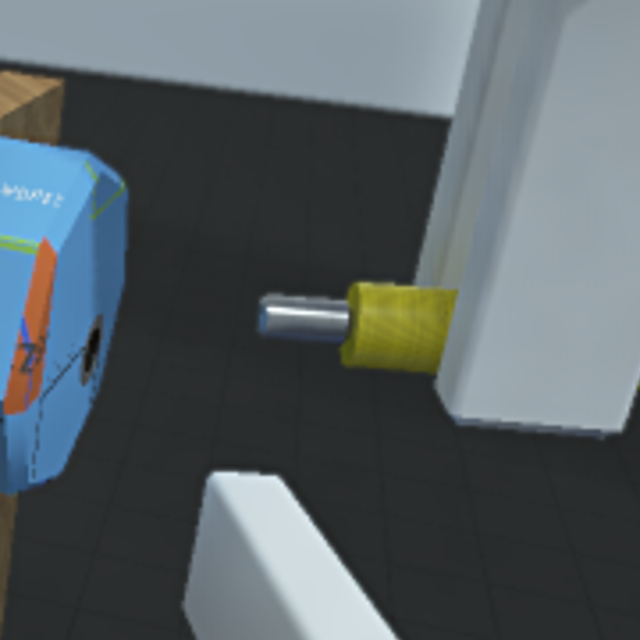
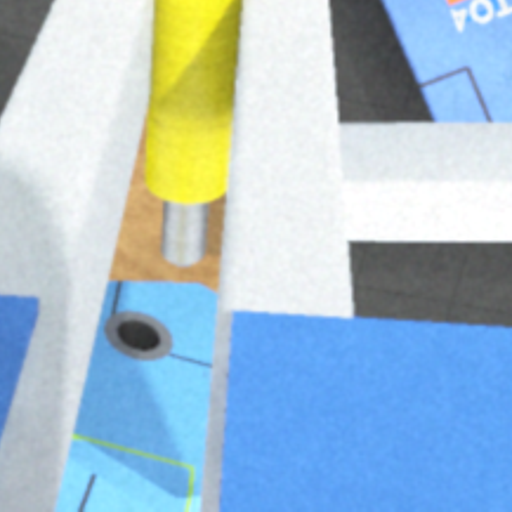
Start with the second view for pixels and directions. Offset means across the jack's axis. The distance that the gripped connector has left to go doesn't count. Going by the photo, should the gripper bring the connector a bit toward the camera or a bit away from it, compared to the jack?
A bit away from the camera, 10 mm.
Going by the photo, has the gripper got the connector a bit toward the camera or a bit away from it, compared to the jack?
A bit toward the camera, 10 mm.
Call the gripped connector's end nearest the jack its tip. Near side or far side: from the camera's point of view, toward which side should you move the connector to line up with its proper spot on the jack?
Far side
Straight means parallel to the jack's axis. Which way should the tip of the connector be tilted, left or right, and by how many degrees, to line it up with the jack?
Left, 14.2 degrees
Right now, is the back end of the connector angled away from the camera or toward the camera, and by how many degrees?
Toward the camera, 4.4 degrees
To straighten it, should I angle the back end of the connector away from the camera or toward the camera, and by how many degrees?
Away from the camera, 4.4 degrees
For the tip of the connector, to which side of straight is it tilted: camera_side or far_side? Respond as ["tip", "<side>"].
["tip", "far_side"]
